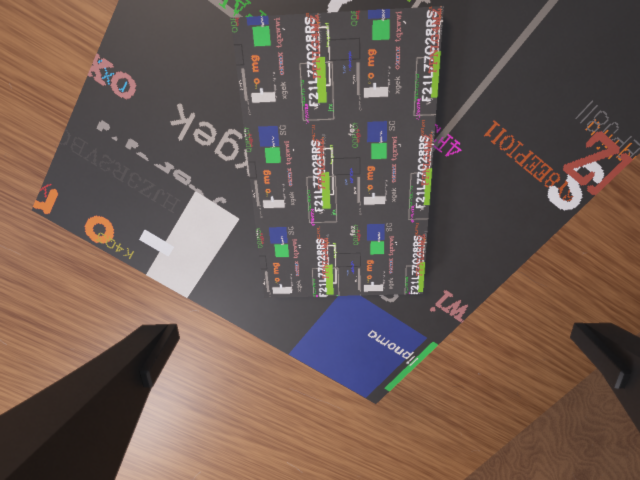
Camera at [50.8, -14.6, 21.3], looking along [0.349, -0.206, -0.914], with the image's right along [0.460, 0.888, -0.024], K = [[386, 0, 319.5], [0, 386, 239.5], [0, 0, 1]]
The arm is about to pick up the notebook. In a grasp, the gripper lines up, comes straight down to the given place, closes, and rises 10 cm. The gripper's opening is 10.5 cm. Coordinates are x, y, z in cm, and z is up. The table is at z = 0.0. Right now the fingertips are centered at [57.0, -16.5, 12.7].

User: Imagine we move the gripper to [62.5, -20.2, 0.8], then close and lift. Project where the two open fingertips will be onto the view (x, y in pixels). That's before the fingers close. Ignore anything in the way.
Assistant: [251, 297] and [420, 296]

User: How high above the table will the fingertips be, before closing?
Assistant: 0.8 cm

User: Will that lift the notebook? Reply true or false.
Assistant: false

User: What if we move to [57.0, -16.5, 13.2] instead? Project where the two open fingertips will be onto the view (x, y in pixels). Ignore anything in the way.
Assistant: [173, 341] and [581, 340]

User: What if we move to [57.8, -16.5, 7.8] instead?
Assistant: [234, 268] and [503, 266]
